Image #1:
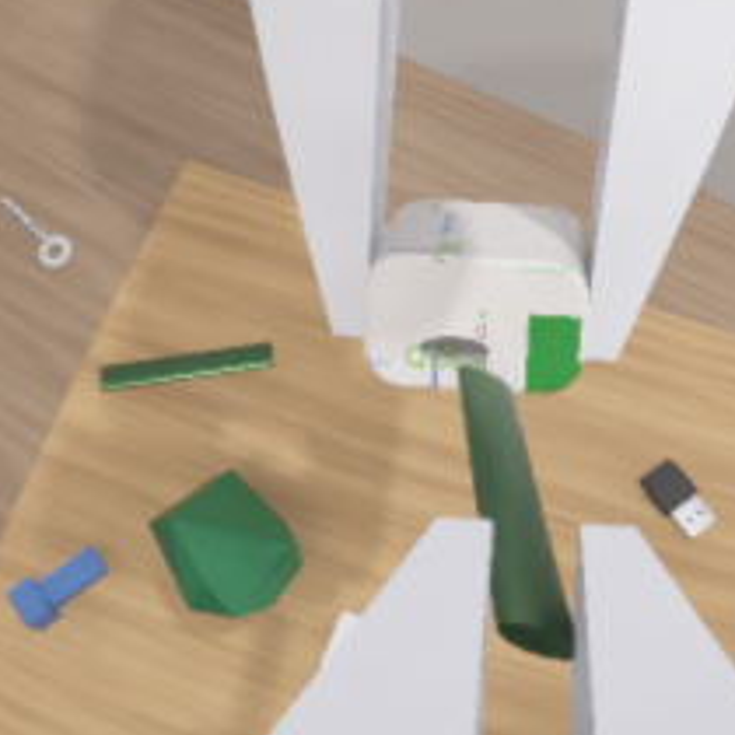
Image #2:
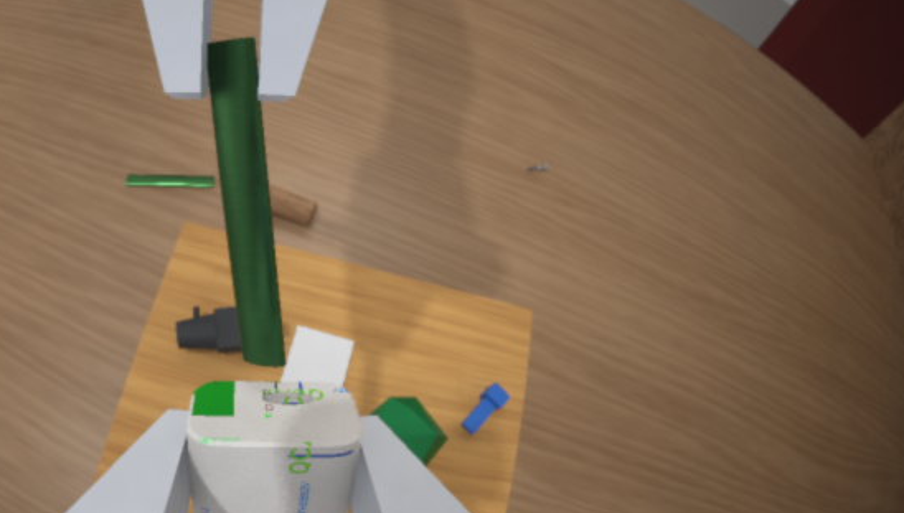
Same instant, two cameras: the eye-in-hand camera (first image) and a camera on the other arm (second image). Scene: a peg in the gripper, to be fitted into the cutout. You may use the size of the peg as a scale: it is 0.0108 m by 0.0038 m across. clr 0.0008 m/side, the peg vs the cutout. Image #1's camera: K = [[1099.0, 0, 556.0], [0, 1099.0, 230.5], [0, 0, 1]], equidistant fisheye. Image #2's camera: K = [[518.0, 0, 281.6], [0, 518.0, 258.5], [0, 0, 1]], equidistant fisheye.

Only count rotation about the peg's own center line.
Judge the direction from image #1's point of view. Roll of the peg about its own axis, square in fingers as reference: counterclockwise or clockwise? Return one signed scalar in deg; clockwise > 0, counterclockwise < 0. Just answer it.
27

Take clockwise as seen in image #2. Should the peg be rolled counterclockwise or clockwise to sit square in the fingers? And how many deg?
27° counterclockwise

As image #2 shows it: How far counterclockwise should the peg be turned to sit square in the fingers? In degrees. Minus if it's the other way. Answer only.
27

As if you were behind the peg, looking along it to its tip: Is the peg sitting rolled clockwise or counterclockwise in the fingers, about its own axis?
clockwise
